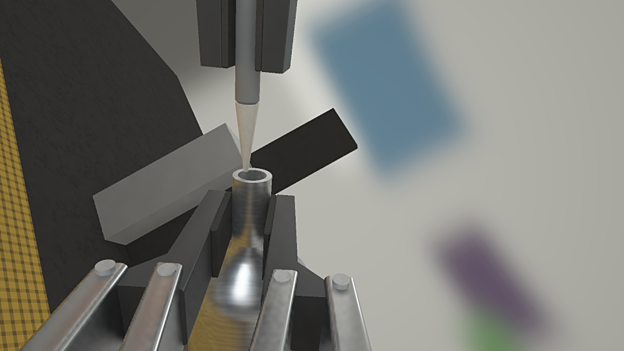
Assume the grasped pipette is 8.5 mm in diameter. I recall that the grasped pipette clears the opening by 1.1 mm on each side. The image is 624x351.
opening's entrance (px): (252, 175)
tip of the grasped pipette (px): (245, 171)
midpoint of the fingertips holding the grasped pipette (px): (248, 66)
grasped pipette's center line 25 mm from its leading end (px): (247, 106)
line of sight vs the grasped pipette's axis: 68°
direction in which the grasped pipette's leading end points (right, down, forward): [-0.09, 0.93, 0.37]
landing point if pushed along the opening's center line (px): (245, 171)
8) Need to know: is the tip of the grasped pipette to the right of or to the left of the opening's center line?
left
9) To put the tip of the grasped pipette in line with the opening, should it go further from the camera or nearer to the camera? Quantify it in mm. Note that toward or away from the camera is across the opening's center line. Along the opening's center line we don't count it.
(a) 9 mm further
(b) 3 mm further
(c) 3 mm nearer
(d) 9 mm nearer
c
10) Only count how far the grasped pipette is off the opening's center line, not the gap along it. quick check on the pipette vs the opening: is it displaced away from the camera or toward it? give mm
away from the camera, 3 mm
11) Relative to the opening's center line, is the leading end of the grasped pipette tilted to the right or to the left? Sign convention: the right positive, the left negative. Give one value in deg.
0
